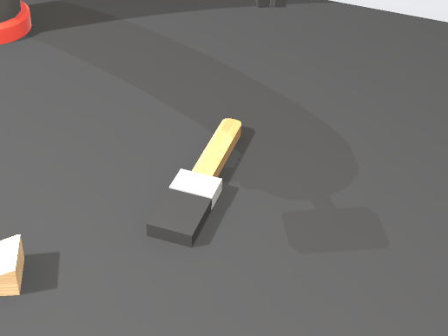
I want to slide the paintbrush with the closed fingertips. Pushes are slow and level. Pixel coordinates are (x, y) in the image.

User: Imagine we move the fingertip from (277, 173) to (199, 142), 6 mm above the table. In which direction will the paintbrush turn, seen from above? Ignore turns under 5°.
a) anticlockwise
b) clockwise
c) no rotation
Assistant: a

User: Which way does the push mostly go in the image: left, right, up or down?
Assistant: left
